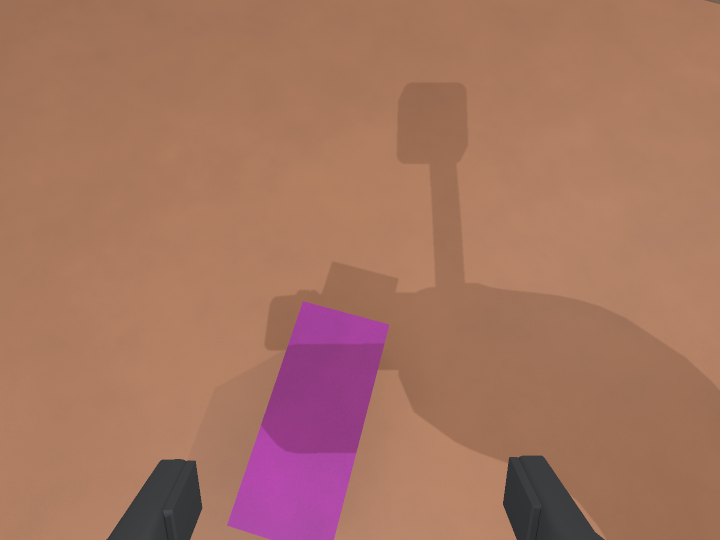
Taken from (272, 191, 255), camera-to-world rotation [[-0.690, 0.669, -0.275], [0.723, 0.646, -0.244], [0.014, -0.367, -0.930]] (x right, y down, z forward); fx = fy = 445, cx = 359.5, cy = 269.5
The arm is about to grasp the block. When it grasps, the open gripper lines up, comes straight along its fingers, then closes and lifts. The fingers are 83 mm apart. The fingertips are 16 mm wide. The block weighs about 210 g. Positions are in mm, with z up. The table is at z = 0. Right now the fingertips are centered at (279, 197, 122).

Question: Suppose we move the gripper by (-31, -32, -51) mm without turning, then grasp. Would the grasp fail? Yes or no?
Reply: Yes

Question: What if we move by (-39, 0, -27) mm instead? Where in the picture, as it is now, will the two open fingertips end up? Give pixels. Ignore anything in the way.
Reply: (311, 388) and (547, 386)

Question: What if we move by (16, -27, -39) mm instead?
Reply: (150, 453) and (383, 451)

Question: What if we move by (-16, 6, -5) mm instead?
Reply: (261, 453) and (548, 450)

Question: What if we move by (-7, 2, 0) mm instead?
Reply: (223, 470) and (525, 467)

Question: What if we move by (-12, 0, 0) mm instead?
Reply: (234, 448) and (531, 445)

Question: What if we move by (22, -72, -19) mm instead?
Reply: (30, 369) and (277, 367)
